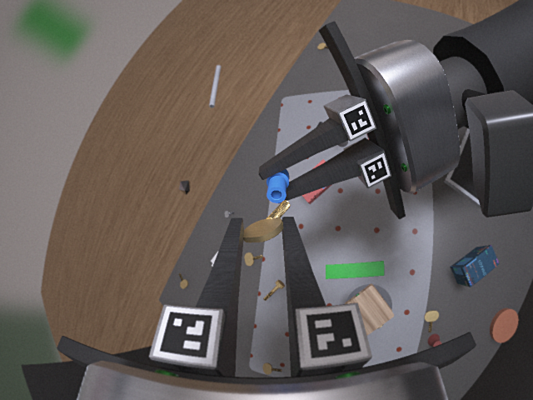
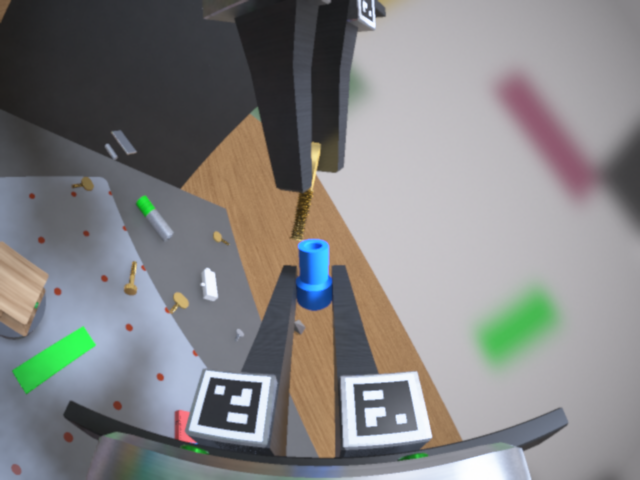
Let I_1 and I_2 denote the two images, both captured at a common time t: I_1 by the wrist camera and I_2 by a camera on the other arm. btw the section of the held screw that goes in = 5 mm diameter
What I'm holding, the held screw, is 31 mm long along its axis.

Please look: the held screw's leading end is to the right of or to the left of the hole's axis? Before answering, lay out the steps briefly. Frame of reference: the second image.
Leading end at (296, 239), hole at (313, 245)
Gap along the axis ≈ 3.6 mm
Pushed straight in, it lands at (296, 249)
Its miss has a component of 16.6 px left
Scale that way ≈ 3.02 px/mm
Offset = 16.6 / 3.02 = 5.5 mm
Answer: left

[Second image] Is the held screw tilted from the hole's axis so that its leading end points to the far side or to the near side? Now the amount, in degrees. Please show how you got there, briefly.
If it were straight, the held screw would be seen about 65° from end-on
It's seen about 88° from end-on
Its tail end leans 88 - 65 = 23° to the far side, so its leading end points to the near side
Answer: 23 deg to the near side

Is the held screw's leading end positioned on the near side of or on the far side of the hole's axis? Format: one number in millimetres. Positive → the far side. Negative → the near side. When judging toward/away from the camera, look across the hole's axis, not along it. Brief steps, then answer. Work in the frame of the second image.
The second image: leading end at (296, 239), hole at (313, 245)
The first image: leading end at (286, 204), hole at (276, 195)
Let g be the gap along the axis, d the offset away from the second image's camera, and s the offset to the right in the second image
s ≈ -5.5 mm
In the second image it looks 1.9 mm out along the axis: 0.9 g + 0.43 d + 0.01 s = 1.9
In the first image it looks 5.6 mm across the axis (right is positive): -0.79 d - 0.61 s = 5.6
Solving: g = 3.5 mm, d = -2.8 mm
Answer: -2.8

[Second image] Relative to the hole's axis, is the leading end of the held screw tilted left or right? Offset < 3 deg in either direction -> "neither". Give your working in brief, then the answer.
Leading end at (296, 239)
30 mm back along its center line: (315, 150)
If it were straight, that would be at (292, 145)
The difference has a component of 22.5 px right
At about 3.24 px/mm, that's 22.5 / 3.24 = 6.9 mm
Its tail end leans asin(6.9 / 30) = 13° that way, so its leading end points left
Answer: left

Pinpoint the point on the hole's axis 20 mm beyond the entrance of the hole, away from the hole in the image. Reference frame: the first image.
(273, 218)

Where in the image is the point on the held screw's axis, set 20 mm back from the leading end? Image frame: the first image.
(266, 225)

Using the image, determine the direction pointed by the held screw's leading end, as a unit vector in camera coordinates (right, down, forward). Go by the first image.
[0.52, -0.48, 0.70]

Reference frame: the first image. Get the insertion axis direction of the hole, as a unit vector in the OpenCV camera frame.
[0.09, -0.55, 0.83]

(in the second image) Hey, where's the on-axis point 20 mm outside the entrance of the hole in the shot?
(312, 187)

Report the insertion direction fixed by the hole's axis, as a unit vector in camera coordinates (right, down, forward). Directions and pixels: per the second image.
[0.01, 0.91, 0.42]

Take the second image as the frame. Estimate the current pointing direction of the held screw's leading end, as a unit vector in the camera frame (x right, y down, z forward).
[-0.20, 0.98, 0.03]

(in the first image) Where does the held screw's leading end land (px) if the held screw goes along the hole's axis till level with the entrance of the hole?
(286, 200)

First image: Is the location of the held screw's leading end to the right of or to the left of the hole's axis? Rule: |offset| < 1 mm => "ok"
right

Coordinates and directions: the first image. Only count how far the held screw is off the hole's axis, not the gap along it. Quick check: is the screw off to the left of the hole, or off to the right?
It's off to the right.
